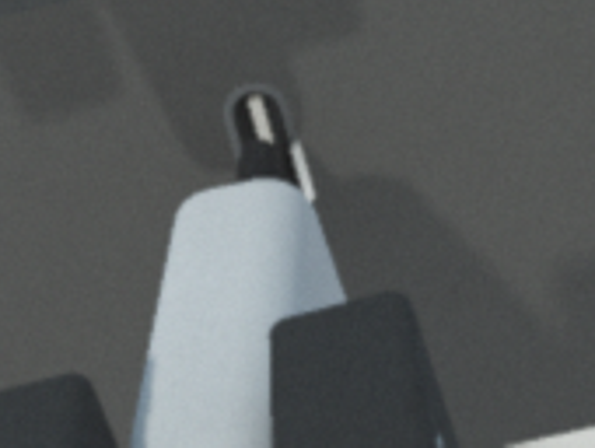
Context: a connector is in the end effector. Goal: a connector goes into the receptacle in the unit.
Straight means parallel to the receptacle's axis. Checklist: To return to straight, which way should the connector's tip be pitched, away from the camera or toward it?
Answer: The tip should be pitched 5.8° away from the camera.
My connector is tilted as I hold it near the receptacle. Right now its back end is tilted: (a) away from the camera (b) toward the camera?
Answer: a
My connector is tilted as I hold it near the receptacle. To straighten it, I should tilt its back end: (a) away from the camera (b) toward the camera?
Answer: b
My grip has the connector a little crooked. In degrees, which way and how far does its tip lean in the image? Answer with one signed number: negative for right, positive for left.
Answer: -3.8°
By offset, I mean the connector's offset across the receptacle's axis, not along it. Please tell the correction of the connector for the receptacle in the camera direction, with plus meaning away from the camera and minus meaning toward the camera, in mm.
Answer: -1.3 mm
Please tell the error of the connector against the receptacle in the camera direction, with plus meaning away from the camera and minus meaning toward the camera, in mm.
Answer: +1.3 mm
